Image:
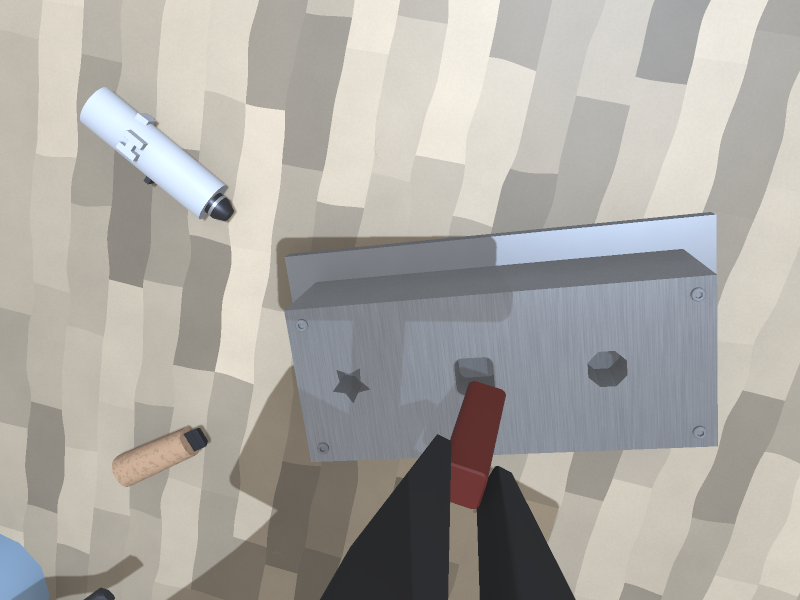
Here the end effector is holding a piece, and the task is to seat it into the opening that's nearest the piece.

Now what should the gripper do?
Swing the piece's rear end 5.6° right and 6.8° to the near side, pivoting on its tip. Turn it 20.3° counterclockwise, as seen from its rear end. Move the piece 3.6 mm left and 1.1 mm to the far side. Then push it straight in.

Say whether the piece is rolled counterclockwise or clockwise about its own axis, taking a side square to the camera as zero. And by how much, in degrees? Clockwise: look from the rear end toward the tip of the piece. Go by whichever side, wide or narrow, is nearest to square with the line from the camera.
1.3° clockwise

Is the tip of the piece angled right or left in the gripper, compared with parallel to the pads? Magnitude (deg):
3.8° right

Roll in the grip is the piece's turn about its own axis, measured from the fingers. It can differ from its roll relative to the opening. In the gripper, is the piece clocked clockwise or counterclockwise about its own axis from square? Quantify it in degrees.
14.4° counterclockwise
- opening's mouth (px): (474, 377)
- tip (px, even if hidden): (483, 400)
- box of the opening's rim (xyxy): [453, 357, 495, 395]
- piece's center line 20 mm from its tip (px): (473, 437)
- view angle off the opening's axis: 22.5°
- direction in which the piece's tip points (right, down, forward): [0.25, -0.37, 0.89]
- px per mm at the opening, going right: 3.0
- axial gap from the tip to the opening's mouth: 19.8 mm
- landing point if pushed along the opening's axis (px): (485, 375)
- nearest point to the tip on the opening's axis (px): (471, 402)
